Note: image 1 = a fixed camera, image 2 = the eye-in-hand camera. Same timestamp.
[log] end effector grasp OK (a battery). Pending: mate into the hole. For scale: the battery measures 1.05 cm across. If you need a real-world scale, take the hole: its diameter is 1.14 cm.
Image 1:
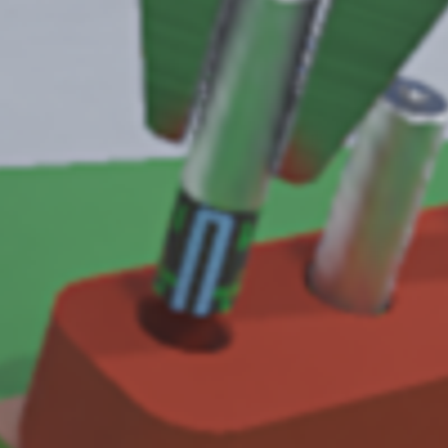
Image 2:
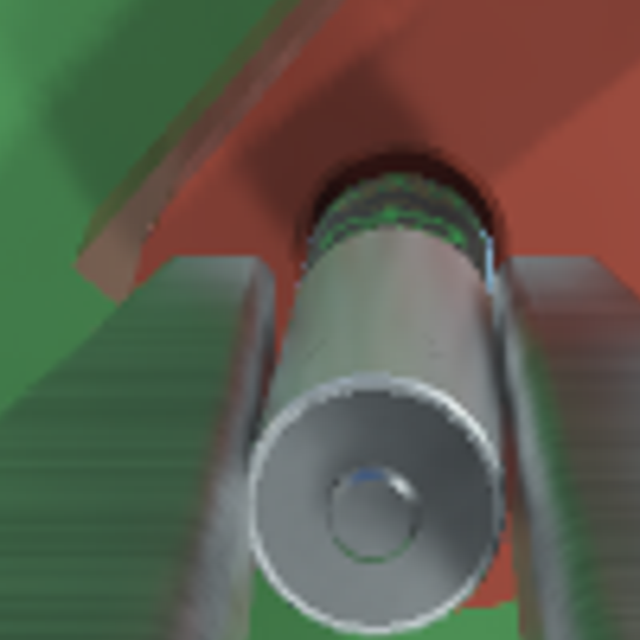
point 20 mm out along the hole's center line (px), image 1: (227, 184)
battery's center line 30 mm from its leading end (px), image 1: (253, 78)
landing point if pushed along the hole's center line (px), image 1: (184, 323)
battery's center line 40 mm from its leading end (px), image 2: (377, 478)
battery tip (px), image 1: (193, 292)
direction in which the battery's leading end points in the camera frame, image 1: [-0.24, 0.91, 0.33]
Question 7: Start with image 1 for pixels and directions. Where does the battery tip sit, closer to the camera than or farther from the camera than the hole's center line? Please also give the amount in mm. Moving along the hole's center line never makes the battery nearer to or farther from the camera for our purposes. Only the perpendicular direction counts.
0.0 mm
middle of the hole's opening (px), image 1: (184, 323)
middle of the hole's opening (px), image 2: (400, 250)
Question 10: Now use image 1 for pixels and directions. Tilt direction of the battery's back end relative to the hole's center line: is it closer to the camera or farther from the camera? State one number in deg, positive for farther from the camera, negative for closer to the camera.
-1
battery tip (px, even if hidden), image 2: (400, 266)
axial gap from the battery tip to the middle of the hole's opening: 4.6 mm
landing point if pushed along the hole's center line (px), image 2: (400, 249)
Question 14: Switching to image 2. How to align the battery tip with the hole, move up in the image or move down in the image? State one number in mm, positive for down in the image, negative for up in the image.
0.0
